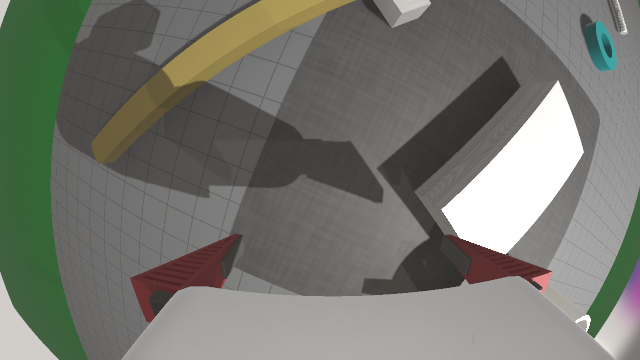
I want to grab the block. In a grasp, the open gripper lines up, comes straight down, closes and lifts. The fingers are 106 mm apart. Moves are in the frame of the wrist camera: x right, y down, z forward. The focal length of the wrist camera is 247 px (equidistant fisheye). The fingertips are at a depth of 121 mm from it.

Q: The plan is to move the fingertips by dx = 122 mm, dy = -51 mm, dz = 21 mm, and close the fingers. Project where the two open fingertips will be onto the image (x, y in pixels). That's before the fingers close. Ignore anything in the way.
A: (449, 150) and (547, 159)

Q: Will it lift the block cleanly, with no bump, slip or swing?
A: No.

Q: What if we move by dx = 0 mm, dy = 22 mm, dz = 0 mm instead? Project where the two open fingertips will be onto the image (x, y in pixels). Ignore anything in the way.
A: (246, 281) and (437, 279)

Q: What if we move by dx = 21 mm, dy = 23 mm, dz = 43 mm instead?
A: (292, 259) and (436, 256)

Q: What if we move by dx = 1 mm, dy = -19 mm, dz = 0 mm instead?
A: (244, 205) and (445, 207)

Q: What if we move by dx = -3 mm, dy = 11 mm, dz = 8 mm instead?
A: (244, 256) and (428, 257)

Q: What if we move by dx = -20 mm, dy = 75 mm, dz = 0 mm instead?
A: (225, 350) and (395, 355)

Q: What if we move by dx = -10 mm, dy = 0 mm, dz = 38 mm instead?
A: (247, 227) and (403, 230)
